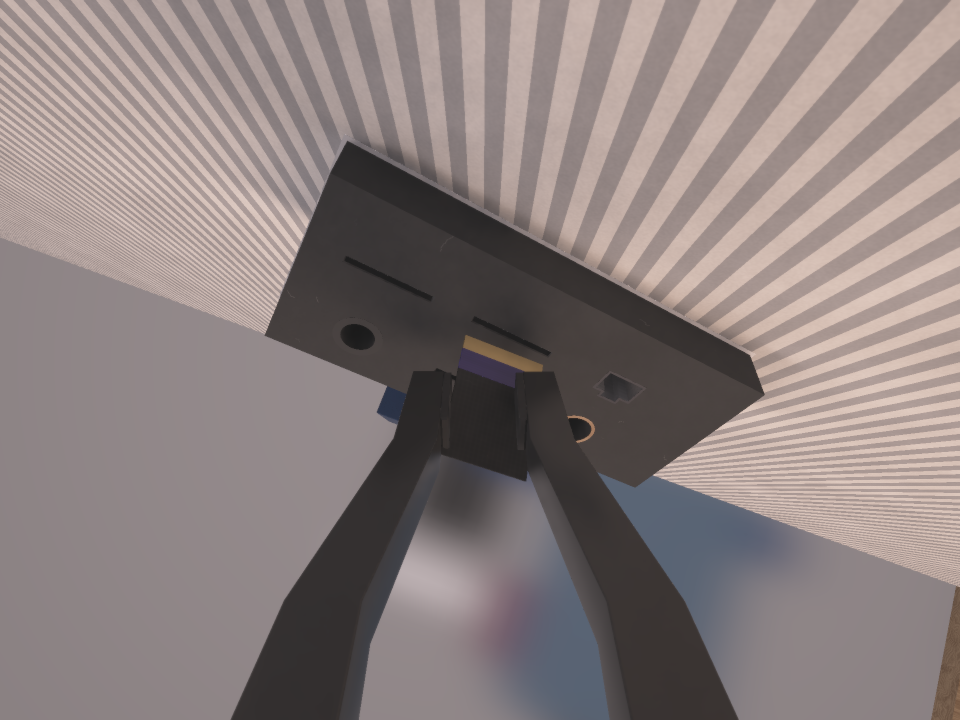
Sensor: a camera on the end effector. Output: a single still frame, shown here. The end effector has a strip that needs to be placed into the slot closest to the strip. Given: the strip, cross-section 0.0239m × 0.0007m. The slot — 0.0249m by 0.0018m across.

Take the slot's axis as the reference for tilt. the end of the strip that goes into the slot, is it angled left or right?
right

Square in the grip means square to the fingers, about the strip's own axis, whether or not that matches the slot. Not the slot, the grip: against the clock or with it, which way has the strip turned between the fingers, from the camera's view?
with

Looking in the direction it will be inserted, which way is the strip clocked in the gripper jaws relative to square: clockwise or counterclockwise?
Clockwise

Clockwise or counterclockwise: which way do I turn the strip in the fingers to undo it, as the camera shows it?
counterclockwise

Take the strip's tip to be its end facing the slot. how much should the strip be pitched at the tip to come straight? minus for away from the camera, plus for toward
-17°

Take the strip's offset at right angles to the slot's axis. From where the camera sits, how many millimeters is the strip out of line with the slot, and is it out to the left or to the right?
1.9 mm, to the left

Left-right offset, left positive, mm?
1.9 mm

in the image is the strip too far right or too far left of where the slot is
too far left

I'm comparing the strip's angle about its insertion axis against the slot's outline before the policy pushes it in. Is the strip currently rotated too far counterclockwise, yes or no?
Yes.
